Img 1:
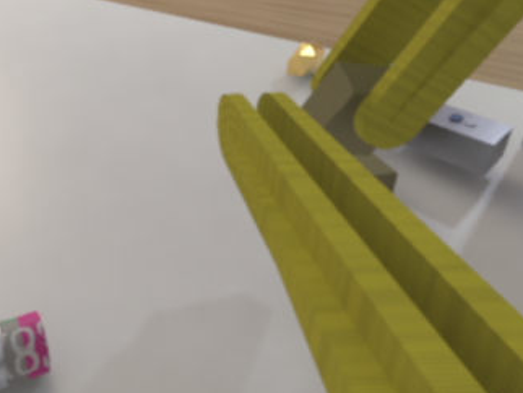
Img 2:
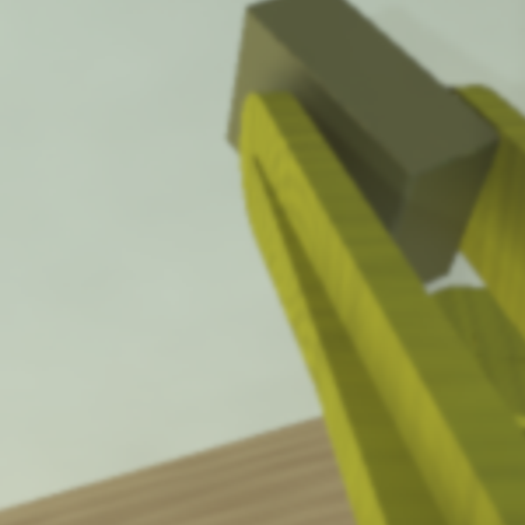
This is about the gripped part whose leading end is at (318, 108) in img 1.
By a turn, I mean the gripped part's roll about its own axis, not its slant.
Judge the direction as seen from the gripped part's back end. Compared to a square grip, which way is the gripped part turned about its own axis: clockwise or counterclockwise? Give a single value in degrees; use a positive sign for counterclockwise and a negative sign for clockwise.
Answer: +23

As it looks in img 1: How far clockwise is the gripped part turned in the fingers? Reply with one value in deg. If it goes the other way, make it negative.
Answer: +23

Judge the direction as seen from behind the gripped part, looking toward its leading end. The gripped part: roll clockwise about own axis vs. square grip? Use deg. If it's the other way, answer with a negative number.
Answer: -23

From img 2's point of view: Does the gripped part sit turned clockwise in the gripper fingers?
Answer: no
